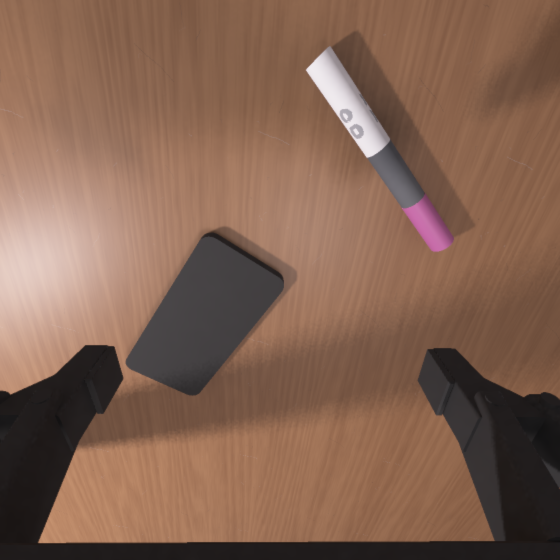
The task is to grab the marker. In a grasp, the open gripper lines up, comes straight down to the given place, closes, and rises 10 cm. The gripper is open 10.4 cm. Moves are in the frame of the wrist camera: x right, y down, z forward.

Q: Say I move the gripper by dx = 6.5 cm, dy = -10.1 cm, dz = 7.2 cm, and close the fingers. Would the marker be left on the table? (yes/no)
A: yes

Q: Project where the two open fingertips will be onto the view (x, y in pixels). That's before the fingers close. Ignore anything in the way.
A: (298, 151) and (478, 155)

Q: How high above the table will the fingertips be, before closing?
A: 1.9 cm
